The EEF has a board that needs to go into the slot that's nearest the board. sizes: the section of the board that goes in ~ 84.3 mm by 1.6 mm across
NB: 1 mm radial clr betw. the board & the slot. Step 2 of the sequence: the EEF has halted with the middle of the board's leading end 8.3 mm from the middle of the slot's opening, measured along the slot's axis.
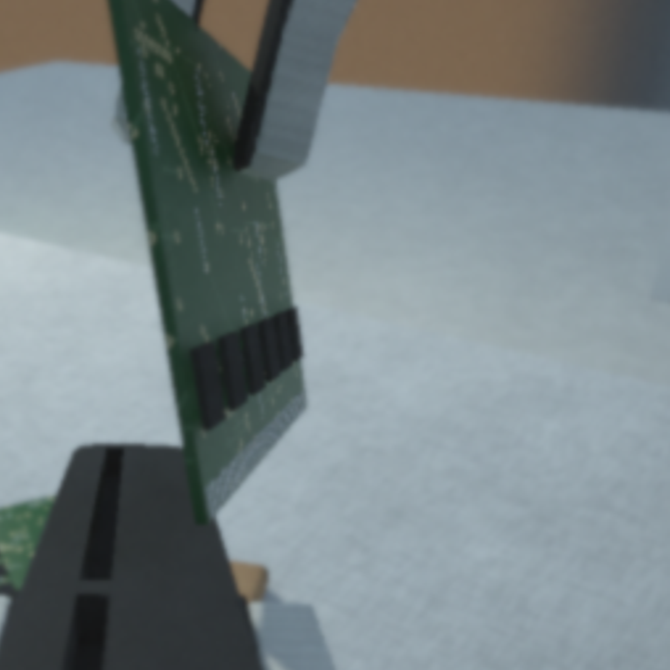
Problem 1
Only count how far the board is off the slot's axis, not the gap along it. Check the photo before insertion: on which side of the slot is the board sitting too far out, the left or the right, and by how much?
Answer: The right, 24.4 mm
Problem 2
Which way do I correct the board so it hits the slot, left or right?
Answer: left
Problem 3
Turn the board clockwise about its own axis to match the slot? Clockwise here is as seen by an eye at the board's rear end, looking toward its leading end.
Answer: no
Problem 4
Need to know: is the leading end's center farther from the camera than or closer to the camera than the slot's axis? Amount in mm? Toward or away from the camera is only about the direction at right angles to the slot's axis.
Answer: 2.1 mm closer
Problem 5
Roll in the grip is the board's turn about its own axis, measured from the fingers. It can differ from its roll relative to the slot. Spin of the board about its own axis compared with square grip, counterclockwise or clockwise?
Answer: clockwise
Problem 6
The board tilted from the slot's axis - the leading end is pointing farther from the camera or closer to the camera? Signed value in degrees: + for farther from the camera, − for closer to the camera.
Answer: -1
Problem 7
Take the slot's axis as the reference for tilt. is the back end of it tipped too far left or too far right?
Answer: left
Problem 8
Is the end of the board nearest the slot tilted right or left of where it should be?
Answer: right
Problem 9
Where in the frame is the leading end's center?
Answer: x=266, y=451
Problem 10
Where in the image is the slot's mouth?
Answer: x=107, y=495
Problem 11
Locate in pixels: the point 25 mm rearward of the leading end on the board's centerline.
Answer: x=241, y=285
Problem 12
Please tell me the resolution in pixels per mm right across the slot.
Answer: 6.3
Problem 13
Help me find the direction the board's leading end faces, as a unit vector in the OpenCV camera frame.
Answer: [0.17, 0.96, 0.21]
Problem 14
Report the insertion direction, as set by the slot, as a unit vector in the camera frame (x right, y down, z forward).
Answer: [-0.03, 0.97, 0.24]
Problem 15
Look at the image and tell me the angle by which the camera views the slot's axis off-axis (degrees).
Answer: 77
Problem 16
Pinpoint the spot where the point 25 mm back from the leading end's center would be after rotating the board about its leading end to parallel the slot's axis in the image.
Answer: x=276, y=283
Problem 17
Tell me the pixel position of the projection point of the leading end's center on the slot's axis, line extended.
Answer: x=108, y=443
